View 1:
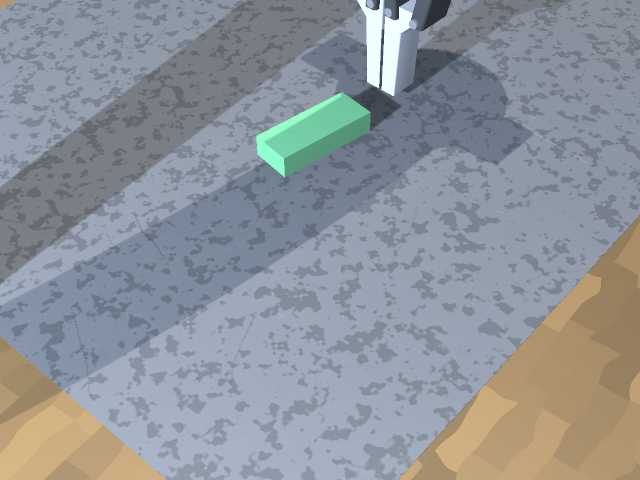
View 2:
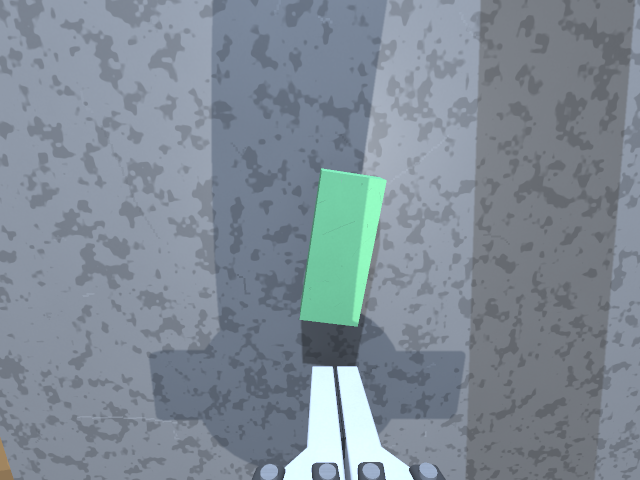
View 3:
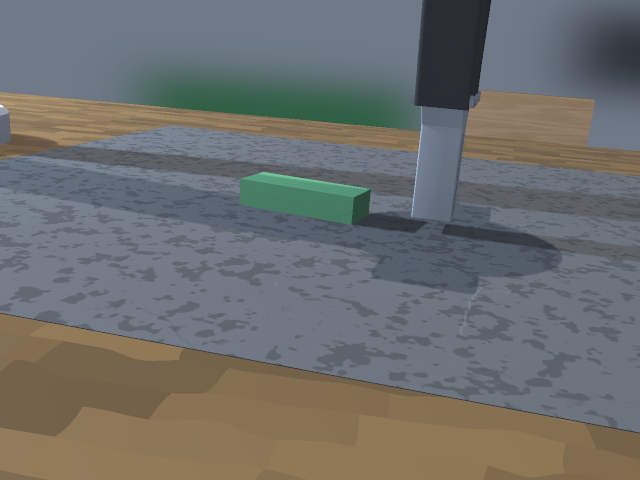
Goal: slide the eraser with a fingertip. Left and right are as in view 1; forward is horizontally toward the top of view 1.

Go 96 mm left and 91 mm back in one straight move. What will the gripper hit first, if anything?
The eraser
